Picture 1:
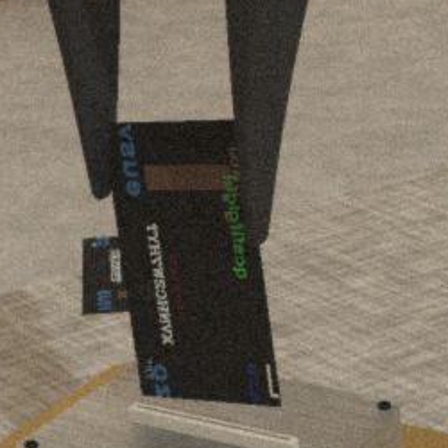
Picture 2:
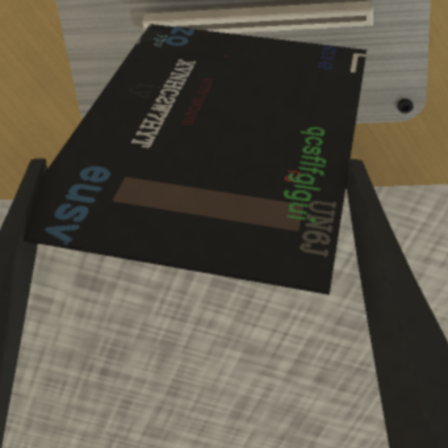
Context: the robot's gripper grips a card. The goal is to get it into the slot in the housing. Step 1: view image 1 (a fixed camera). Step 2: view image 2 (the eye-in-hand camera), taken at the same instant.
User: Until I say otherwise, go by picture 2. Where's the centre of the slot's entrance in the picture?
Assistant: (256, 24)
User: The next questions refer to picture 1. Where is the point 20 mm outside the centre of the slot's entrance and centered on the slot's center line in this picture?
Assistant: (207, 361)
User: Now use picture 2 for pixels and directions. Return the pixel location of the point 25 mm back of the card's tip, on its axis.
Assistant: (235, 85)
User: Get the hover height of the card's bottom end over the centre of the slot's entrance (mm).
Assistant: 6.9
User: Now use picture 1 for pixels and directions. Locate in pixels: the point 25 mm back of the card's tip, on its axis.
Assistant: (198, 320)
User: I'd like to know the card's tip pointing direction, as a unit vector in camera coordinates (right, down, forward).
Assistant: [0.14, 0.98, 0.13]
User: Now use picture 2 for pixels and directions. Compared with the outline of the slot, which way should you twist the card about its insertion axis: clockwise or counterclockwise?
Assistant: Twist it counterclockwise.
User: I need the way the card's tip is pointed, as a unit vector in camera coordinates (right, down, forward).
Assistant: [0.23, -0.45, 0.86]
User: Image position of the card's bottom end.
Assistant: (255, 37)
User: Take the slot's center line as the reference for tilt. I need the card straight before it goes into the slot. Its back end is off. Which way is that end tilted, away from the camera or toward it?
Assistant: Toward the camera.
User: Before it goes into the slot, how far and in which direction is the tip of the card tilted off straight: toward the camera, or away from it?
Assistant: 5° away from the camera
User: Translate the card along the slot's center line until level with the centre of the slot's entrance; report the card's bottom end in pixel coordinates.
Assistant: (256, 23)
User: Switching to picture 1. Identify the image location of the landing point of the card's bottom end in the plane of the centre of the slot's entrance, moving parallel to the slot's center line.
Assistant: (210, 421)
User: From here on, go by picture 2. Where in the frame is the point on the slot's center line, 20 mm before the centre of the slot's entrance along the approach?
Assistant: (255, 66)
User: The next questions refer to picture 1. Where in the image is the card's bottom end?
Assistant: (209, 401)
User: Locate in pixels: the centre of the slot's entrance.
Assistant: (211, 422)
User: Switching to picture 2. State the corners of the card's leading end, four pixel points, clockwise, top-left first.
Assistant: (155, 23), (361, 48), (360, 51), (155, 27)
